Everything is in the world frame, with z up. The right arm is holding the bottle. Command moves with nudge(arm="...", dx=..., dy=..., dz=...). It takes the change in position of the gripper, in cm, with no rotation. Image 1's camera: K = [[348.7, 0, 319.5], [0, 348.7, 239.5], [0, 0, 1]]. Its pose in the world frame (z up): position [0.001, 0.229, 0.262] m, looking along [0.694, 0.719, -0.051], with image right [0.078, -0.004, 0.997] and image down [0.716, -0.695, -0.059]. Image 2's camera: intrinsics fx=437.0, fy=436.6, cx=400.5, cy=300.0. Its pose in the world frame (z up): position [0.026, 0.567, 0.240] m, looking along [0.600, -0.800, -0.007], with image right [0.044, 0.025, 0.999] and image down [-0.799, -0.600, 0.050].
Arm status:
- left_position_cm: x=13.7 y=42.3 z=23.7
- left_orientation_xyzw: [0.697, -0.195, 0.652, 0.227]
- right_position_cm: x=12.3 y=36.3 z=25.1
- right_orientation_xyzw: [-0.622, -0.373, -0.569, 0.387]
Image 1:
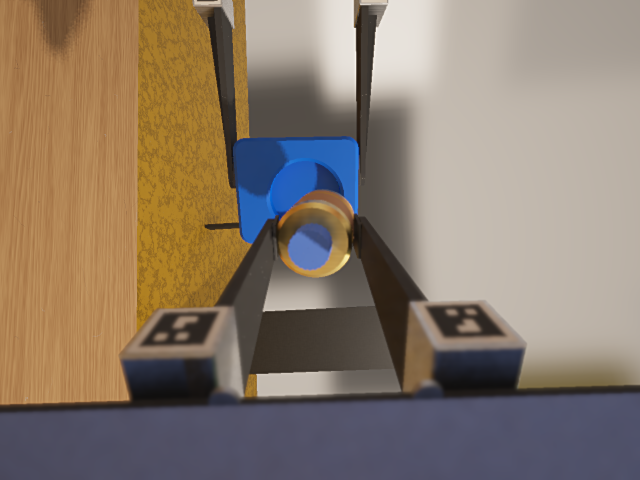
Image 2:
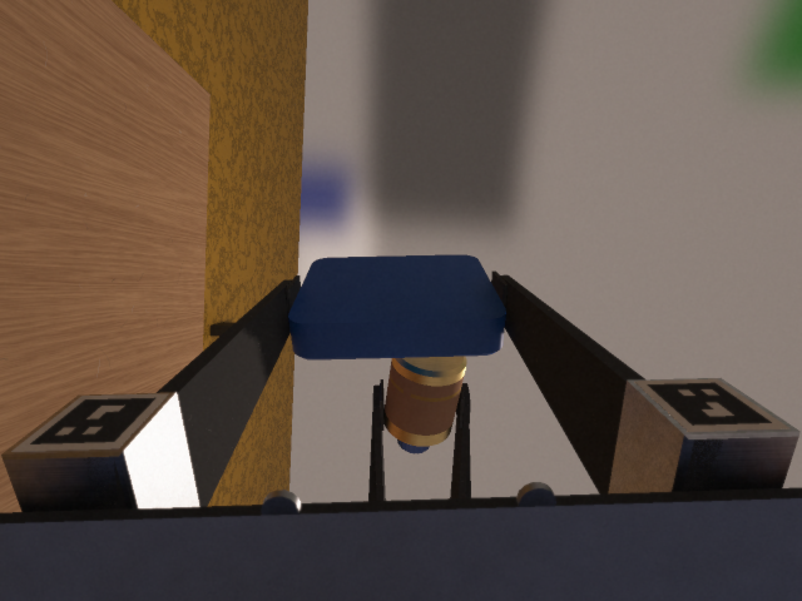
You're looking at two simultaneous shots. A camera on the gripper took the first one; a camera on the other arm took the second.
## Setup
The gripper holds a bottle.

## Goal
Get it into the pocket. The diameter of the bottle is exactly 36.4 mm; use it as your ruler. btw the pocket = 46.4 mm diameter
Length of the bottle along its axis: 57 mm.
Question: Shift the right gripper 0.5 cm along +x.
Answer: nudge(arm="right", dx=0.5, dy=0.0, dz=0.0)
